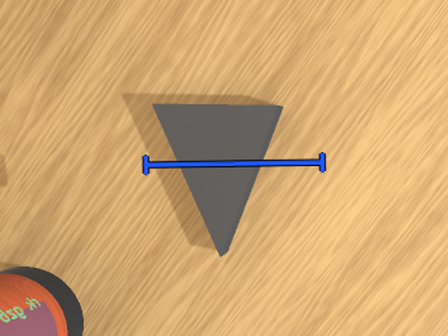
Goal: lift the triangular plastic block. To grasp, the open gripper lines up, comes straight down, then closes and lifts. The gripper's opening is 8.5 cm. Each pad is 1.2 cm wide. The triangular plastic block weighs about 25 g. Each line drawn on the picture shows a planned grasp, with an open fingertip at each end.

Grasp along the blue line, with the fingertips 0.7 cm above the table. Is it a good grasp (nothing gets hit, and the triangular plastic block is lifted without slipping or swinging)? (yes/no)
yes
